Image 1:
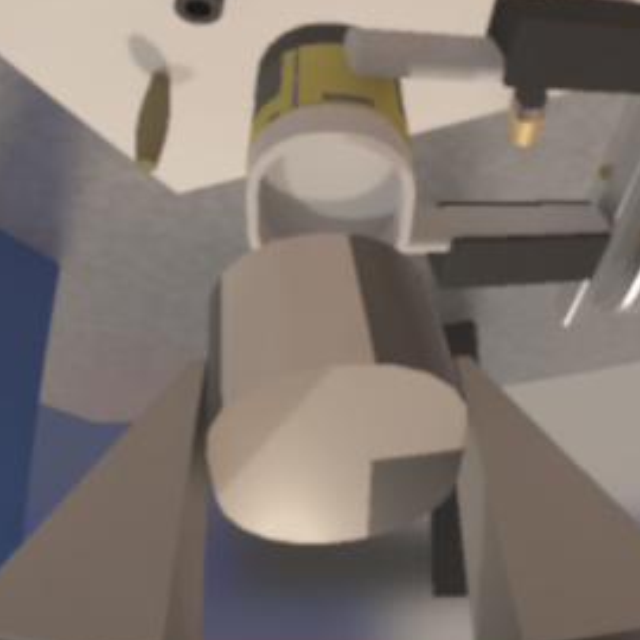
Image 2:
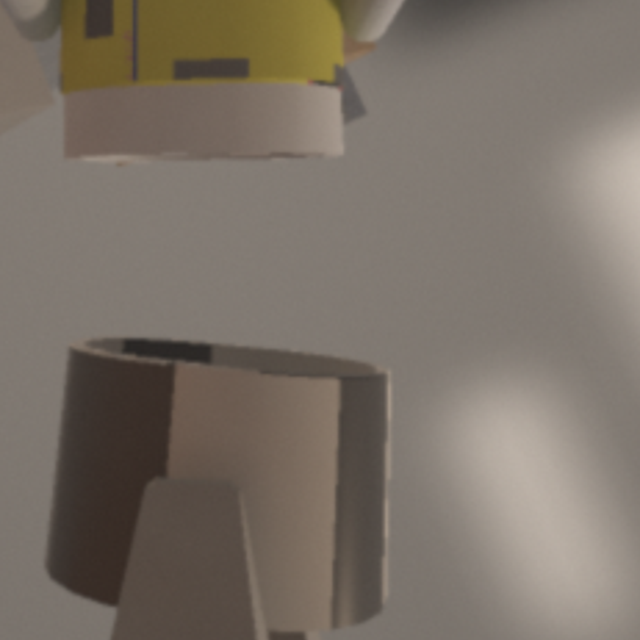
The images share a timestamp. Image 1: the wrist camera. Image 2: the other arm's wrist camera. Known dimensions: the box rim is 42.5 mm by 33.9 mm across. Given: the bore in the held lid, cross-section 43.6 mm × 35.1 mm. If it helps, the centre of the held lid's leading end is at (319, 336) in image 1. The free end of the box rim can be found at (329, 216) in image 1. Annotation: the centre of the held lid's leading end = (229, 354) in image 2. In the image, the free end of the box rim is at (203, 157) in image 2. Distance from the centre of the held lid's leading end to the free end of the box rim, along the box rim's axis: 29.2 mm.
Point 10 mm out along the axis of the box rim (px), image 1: (330, 250)
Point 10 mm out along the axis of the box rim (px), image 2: (204, 224)
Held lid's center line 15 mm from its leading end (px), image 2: (221, 463)
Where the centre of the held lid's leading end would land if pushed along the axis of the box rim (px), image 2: (225, 157)
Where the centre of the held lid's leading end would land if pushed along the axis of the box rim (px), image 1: (318, 227)
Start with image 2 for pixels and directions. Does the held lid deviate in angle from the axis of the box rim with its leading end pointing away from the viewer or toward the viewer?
Away
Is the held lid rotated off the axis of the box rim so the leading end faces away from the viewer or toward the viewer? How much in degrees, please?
Away, 5°
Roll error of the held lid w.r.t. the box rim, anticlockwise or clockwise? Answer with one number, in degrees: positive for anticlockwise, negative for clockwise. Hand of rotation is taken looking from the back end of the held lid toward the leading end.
2
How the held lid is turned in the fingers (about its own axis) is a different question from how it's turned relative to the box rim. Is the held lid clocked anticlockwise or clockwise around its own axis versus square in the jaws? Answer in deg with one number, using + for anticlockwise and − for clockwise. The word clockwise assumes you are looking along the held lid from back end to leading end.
1
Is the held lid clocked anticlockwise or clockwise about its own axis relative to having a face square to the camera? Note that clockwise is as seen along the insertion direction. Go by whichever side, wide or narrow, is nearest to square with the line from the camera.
Anticlockwise
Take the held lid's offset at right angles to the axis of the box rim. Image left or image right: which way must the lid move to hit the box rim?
Image left
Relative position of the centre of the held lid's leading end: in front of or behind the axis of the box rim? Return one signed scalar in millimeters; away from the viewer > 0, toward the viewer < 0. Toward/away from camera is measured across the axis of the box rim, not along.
2.0
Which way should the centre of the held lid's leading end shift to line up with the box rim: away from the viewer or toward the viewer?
Toward
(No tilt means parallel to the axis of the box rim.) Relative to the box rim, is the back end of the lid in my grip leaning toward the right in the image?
No
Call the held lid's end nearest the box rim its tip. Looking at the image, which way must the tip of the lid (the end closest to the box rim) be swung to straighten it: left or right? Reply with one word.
left
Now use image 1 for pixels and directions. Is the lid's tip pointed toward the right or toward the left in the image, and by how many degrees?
Toward the left, 5°
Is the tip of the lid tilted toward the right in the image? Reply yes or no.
no
